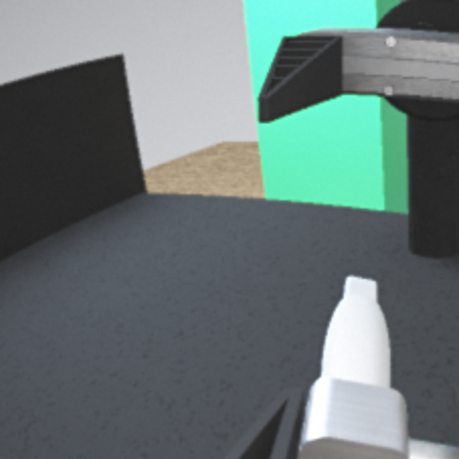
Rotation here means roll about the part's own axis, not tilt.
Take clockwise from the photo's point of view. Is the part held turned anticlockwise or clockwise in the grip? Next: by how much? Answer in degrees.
Clockwise, 14°
